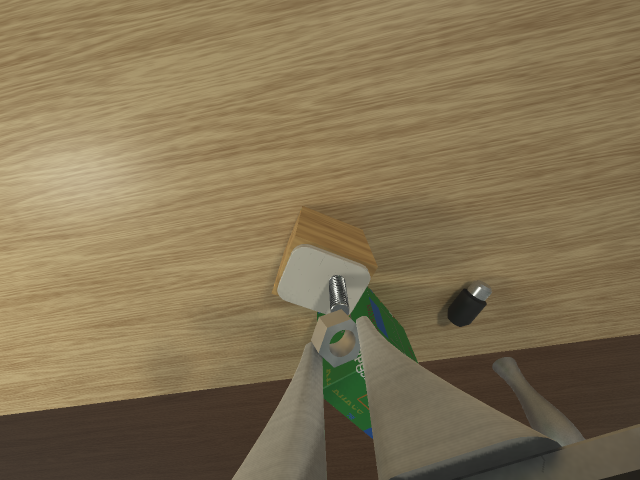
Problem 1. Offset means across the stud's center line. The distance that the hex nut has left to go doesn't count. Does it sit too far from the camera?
No.

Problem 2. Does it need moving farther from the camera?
Yes.

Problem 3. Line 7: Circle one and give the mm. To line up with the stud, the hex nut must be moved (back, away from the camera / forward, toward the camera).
Back, away from the camera, 12.2 mm

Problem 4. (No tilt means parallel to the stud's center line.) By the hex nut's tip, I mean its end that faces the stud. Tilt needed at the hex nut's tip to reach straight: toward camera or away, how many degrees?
Toward, 12°

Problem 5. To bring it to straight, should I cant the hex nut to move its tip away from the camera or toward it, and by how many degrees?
Tip toward the camera, 12°

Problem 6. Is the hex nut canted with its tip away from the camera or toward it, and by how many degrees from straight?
Tip away from the camera, 12°

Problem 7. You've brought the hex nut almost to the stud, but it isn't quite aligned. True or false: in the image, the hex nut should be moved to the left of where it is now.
False

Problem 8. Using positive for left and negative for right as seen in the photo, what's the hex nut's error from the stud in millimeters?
+3.7 mm

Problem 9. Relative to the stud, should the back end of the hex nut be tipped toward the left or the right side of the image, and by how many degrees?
Toward the left side, 22 degrees

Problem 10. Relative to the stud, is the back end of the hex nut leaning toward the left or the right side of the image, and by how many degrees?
Toward the right side, 22 degrees
